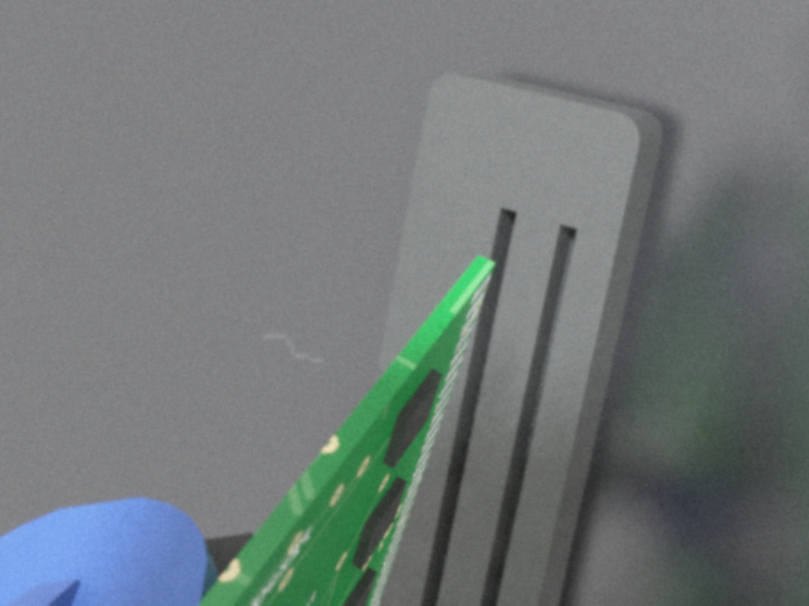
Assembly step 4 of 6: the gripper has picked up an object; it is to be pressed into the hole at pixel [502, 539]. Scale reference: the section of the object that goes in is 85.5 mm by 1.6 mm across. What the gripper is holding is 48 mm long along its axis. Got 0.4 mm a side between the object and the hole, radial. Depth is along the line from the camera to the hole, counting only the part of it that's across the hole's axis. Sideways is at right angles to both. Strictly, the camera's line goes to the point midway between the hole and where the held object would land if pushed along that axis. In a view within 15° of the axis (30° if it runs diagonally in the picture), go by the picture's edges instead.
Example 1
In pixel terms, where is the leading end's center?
(390, 546)
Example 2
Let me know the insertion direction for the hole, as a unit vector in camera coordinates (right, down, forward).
[0.39, -0.06, 0.92]
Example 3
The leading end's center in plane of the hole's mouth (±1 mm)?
no
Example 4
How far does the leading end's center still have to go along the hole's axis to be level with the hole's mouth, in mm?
26.2 mm
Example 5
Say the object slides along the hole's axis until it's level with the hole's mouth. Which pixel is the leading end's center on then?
(486, 465)
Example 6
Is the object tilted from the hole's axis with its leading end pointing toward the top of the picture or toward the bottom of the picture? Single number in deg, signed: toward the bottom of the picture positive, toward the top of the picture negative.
-13
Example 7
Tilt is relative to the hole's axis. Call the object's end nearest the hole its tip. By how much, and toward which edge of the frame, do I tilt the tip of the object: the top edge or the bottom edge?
13° toward the bottom edge
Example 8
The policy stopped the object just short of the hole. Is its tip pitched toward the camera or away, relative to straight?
Its tip is pitched toward the camera.
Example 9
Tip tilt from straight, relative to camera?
18° toward the camera.
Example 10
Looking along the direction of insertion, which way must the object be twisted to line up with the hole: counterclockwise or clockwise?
counterclockwise
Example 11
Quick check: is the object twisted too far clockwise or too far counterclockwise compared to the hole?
clockwise
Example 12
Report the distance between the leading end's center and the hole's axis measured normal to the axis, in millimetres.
9.9 mm
